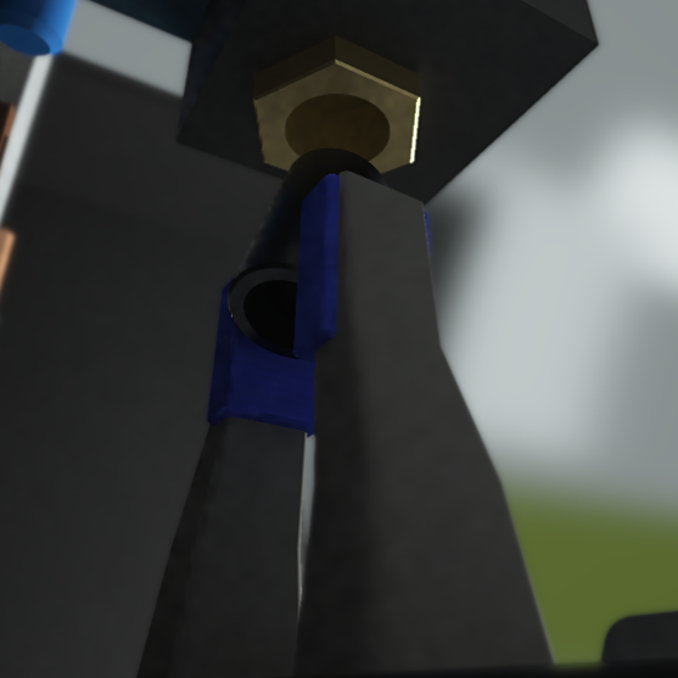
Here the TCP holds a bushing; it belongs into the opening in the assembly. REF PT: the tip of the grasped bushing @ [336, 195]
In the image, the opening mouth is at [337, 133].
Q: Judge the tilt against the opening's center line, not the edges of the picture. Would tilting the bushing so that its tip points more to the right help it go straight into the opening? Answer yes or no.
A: no

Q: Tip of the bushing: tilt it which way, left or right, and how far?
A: 12° to the left

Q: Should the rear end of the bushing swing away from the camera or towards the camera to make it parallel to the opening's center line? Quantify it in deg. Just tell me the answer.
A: 17° away

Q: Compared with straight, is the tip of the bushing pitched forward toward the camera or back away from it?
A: The tip is pitched back away from the camera.

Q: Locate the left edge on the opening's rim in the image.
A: [284, 132]

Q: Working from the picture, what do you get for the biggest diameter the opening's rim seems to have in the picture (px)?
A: 105

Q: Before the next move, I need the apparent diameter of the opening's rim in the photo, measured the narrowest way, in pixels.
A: 74

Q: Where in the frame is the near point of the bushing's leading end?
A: [340, 149]

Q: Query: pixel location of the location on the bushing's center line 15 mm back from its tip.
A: [314, 253]

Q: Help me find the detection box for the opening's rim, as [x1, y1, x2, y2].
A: [284, 93, 390, 167]

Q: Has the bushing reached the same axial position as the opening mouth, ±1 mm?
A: No

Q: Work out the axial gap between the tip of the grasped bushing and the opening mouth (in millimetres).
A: 13.2

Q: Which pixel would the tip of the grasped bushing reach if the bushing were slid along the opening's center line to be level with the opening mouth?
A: [337, 134]

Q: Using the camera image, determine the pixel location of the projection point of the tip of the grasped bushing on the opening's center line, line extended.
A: [337, 195]

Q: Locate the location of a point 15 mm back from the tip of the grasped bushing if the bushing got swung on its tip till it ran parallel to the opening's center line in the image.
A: [336, 275]

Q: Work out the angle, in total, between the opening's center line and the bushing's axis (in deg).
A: 21
